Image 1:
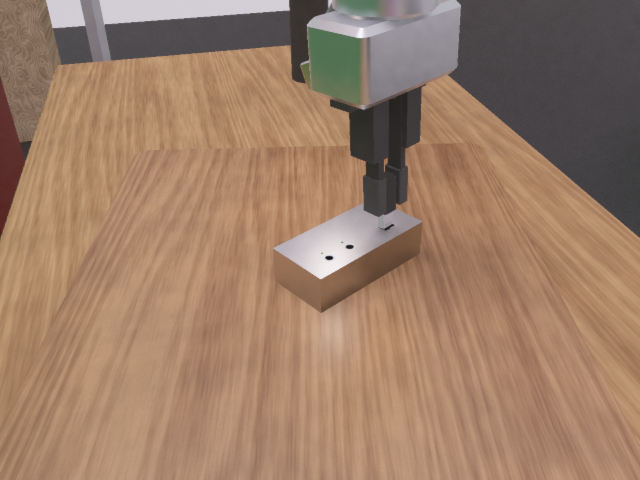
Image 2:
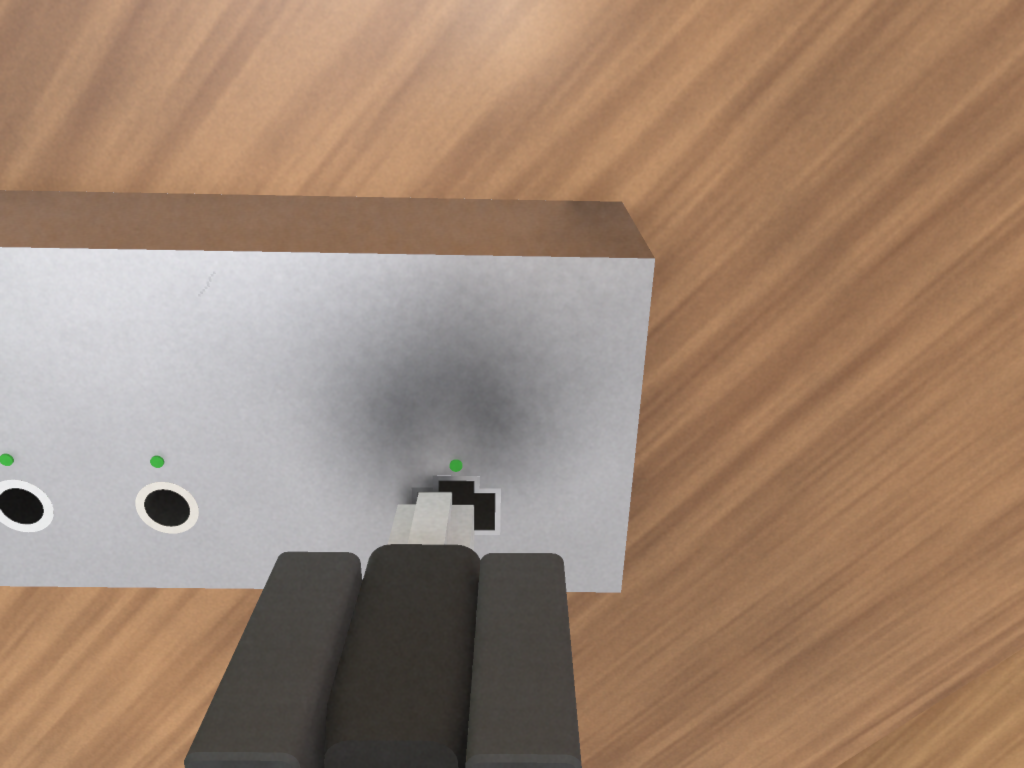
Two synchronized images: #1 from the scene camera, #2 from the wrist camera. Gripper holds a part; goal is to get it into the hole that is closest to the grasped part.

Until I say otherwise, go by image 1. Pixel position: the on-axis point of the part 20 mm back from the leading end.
(385, 204)

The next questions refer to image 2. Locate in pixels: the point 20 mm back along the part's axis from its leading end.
(422, 607)

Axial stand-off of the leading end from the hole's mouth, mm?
2.6 mm

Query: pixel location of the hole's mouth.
(456, 511)

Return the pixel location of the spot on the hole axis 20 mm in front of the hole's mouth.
(448, 597)

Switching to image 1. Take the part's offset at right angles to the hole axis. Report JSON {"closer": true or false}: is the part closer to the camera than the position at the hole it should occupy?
{"closer": true}

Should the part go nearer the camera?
No

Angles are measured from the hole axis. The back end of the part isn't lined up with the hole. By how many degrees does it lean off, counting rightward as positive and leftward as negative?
-2°

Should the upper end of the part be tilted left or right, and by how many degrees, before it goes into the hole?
Right, 2 degrees

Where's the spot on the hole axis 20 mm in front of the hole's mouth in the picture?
(388, 206)

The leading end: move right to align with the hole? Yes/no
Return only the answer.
Yes

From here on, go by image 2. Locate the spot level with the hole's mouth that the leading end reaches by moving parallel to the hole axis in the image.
(437, 512)

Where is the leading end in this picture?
(436, 522)

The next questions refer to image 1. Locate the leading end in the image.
(385, 225)

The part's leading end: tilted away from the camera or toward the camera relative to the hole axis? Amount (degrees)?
Toward, 1 degree

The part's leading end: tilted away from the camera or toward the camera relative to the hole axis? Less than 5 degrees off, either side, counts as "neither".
neither

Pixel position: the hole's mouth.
(387, 226)

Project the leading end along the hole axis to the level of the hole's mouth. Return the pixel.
(385, 227)

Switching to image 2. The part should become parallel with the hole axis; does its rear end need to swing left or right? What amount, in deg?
Right, 1 degree
